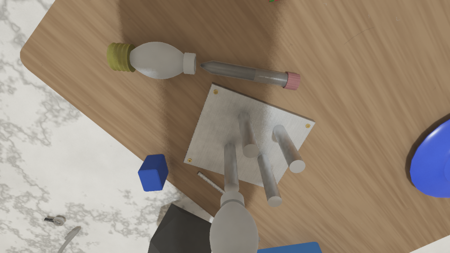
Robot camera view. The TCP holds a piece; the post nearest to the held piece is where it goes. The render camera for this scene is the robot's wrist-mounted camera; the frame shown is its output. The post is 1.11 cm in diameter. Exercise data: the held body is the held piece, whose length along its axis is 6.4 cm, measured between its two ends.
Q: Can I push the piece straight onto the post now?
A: Yes. It's lined up and straight, so guide it straight on.
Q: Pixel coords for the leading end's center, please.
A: (232, 199)
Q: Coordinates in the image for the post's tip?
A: (231, 188)
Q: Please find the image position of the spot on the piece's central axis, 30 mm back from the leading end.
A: (233, 237)
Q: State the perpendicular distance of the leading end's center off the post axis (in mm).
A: 0.0 mm
